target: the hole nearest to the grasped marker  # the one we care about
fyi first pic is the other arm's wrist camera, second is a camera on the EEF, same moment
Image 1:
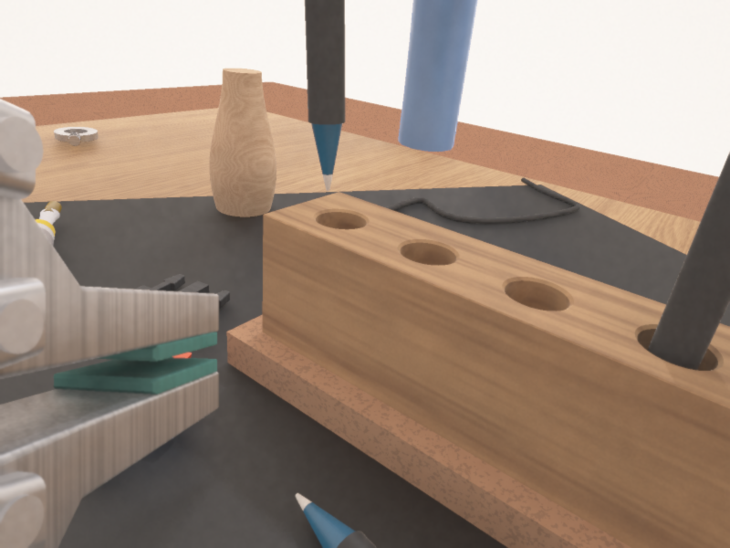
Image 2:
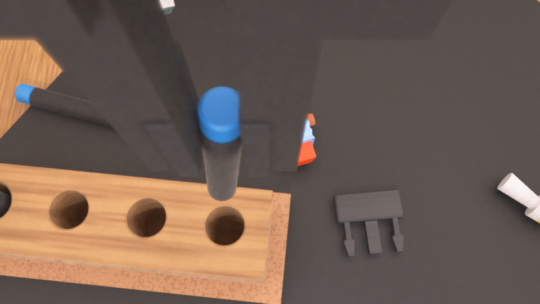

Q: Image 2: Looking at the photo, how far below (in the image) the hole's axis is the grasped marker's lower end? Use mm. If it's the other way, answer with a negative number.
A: -10.1
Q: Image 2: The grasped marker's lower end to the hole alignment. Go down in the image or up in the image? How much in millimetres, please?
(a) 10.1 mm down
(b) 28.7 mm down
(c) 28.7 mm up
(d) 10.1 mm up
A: a
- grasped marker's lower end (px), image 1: (327, 190)
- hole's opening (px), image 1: (341, 218)
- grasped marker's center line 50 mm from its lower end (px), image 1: (325, 21)
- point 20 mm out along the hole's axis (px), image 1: (345, 163)
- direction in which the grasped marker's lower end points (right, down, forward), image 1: [-0.01, 0.91, 0.42]
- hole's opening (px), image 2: (224, 225)
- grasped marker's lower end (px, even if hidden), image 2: (221, 198)
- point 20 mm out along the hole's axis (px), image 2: (220, 218)
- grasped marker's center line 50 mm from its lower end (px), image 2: (222, 168)
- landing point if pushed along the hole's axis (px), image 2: (224, 203)
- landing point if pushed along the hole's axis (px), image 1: (325, 226)
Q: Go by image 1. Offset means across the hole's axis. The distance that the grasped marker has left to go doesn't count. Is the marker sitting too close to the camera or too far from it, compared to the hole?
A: Too close
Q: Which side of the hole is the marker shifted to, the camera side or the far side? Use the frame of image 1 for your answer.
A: The camera side, 8.6 mm.
